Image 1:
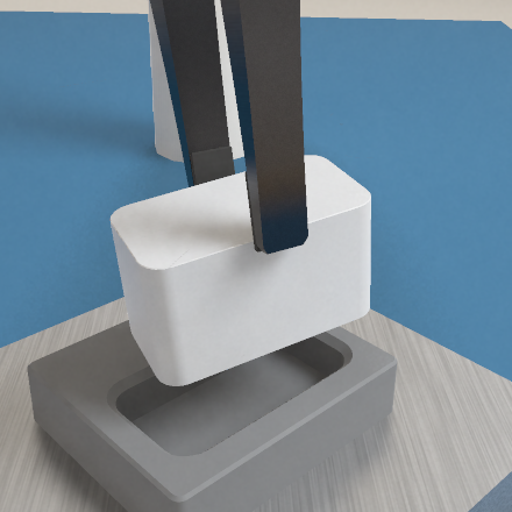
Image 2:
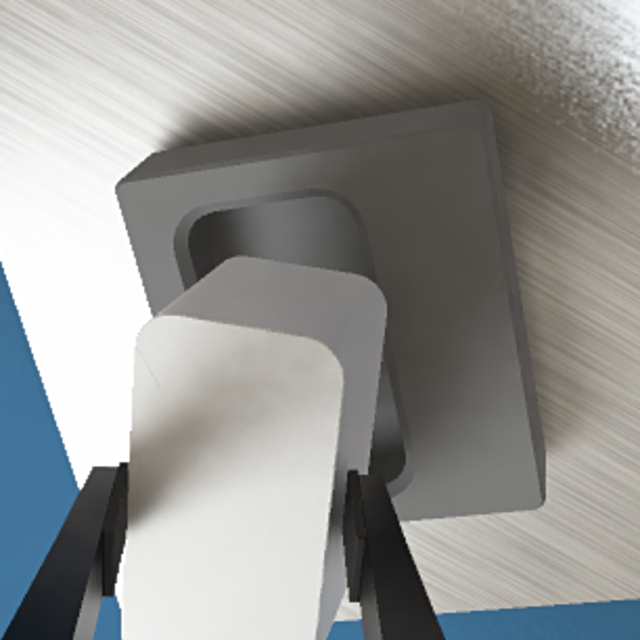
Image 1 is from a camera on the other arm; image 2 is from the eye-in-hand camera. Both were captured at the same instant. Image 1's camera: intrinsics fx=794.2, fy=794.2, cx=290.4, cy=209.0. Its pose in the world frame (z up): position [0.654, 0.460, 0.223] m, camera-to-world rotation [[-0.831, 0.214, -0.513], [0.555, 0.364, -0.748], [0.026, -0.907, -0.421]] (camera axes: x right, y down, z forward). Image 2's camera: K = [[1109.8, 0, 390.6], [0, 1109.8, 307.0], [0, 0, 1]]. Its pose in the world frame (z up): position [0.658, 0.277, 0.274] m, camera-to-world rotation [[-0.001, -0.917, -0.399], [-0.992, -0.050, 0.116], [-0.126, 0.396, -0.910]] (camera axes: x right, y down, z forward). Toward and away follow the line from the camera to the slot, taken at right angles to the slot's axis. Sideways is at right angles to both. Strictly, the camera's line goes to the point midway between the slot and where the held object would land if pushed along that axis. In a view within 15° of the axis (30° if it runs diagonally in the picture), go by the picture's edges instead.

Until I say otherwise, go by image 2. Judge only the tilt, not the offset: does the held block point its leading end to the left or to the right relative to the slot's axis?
Right

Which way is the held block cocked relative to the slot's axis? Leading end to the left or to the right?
Right

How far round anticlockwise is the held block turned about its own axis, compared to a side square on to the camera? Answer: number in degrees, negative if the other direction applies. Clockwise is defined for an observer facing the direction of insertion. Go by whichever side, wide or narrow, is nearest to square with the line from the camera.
26

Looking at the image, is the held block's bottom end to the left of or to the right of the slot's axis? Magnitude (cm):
Right, 0.28 cm

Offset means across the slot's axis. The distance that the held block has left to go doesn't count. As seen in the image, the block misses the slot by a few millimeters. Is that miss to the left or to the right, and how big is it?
To the right, 2.8 mm

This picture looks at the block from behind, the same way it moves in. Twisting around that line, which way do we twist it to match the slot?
Counterclockwise.

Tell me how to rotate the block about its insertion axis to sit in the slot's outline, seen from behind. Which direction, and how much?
Counterclockwise, 17 degrees

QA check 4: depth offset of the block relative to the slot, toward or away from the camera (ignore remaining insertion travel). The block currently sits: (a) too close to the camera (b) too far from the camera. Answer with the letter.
b

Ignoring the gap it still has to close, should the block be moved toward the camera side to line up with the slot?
Yes

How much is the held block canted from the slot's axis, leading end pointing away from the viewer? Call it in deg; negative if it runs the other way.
5

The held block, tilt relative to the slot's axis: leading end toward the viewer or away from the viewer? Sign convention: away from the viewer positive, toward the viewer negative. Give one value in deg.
5
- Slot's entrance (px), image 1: (235, 372)
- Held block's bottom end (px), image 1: (251, 316)
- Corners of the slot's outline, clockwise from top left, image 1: (104, 393), (275, 308), (354, 353), (181, 458)
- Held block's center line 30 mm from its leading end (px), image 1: (242, 214)
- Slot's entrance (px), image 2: (297, 359)
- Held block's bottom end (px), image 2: (286, 425)
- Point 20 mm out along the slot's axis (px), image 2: (273, 413)
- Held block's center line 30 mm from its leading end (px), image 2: (231, 506)
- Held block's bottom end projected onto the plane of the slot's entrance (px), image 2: (303, 385)
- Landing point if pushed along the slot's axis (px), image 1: (251, 364)

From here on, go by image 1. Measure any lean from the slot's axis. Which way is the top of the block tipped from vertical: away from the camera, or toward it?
toward

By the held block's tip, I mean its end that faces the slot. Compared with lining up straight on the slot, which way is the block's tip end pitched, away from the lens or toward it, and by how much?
Away from the lens, 6°

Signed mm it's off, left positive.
-4.1 mm

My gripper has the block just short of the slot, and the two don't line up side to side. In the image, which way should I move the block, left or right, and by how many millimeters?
Left, 4.1 mm
